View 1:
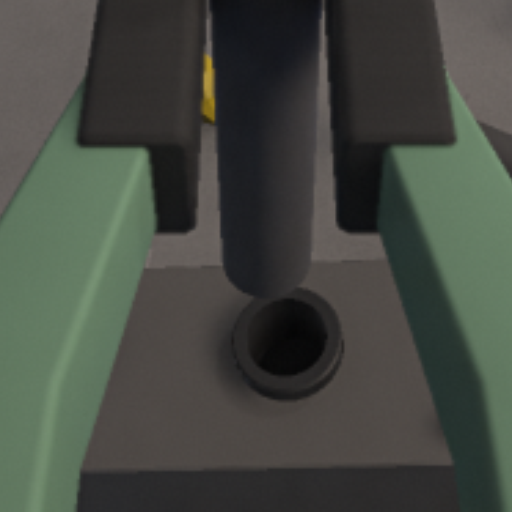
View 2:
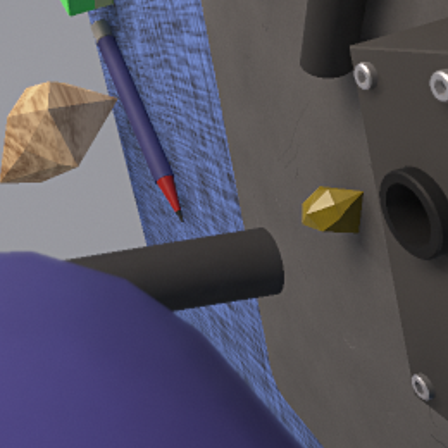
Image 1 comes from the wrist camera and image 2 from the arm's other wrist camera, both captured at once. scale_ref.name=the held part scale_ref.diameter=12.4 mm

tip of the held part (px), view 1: [266, 256]
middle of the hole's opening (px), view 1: [286, 336]
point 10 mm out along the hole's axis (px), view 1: [279, 303]
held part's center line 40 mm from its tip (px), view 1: [265, 67]
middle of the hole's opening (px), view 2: [407, 215]
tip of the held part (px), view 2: [268, 260]
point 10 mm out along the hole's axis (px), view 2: [354, 230]
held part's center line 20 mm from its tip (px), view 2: [160, 278]
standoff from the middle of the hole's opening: 28 mm
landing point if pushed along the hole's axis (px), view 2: [418, 218]
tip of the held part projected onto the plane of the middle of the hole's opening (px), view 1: [287, 356]

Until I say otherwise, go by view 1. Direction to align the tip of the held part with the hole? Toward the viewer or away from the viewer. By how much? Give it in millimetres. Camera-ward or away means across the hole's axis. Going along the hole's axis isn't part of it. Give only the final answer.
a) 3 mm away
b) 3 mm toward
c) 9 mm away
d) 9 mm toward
a

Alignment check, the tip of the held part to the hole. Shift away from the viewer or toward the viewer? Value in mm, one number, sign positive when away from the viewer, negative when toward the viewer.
3

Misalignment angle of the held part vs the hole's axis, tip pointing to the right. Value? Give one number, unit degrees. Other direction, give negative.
-7

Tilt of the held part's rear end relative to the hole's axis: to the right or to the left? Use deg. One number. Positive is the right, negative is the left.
7

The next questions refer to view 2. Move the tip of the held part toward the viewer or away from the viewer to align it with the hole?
away

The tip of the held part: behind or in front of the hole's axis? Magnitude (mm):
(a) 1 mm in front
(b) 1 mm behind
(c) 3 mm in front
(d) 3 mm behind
c
